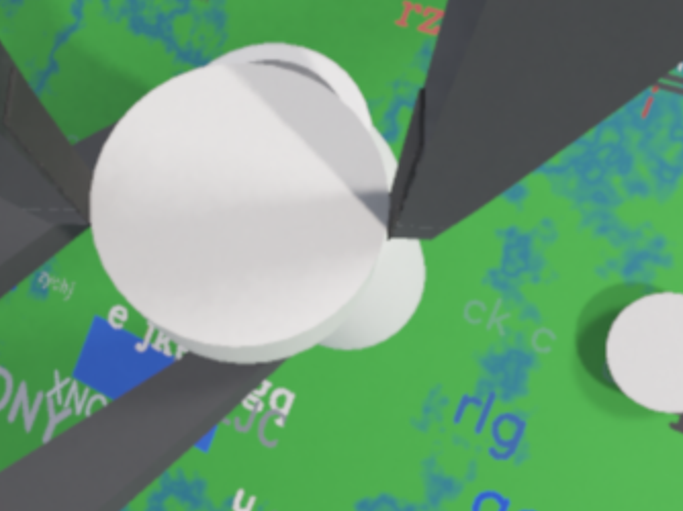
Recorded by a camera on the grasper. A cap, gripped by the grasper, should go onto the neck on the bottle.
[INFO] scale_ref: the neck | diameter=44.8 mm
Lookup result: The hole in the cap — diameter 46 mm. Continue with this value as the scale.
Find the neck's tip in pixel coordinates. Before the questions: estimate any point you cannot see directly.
(261, 141)
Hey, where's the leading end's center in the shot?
(249, 233)
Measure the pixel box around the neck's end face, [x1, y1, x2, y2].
[160, 46, 364, 242]
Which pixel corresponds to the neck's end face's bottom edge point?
(258, 242)
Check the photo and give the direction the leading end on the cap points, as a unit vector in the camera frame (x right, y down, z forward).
[-0.03, 0.25, 0.97]
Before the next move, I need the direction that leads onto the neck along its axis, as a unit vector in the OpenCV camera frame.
[0.17, 0.24, 0.96]
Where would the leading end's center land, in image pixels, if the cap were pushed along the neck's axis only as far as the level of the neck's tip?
(257, 241)
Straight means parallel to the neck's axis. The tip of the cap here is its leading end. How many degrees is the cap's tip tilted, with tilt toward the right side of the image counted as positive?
-11°
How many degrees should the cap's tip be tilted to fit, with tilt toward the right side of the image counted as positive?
11°
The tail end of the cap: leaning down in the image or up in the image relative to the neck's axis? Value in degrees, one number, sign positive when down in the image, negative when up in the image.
0
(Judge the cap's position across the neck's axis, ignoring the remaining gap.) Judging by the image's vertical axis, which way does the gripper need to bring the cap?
Up
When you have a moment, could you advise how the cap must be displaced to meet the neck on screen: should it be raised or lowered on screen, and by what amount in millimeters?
Raised, 21.1 mm
